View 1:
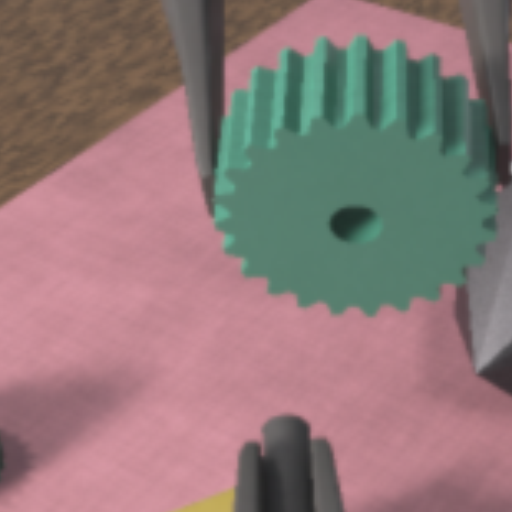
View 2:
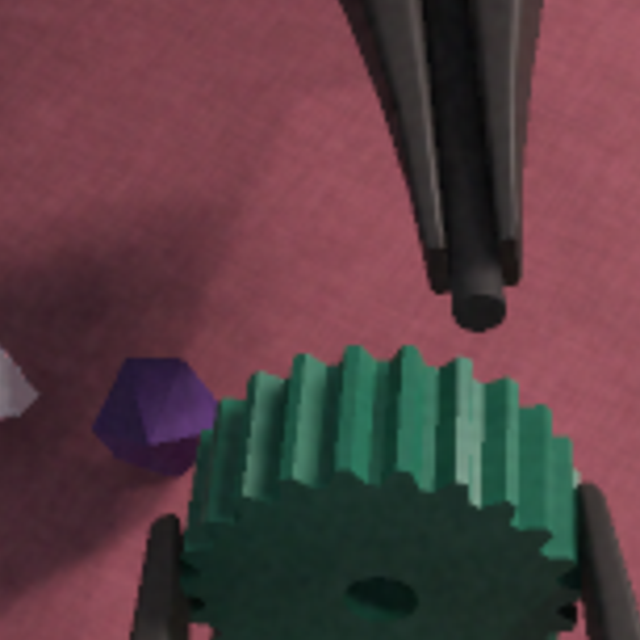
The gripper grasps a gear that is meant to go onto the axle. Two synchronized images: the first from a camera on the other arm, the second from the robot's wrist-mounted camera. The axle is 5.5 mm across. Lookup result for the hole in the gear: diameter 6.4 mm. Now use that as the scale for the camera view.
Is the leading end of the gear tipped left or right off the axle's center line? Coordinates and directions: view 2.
right
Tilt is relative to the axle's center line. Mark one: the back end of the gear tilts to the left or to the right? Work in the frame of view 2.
left
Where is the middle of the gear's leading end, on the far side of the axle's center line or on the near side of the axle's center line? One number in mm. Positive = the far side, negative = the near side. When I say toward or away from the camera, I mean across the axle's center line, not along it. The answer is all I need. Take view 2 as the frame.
-6.3
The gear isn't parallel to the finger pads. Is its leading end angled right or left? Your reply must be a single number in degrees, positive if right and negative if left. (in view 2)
+6
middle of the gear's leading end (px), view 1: (355, 224)
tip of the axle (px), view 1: (286, 429)
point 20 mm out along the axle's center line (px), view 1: (279, 298)
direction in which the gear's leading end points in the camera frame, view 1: [-0.01, 0.85, -0.52]
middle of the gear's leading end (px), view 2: (388, 479)
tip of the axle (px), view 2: (479, 313)
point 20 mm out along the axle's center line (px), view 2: (497, 470)
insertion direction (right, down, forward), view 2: [-0.09, -0.83, 0.55]
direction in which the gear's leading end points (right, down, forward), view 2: [0.00, -0.81, 0.59]
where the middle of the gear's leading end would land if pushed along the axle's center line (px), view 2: (375, 277)
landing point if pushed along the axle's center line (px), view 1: (371, 386)
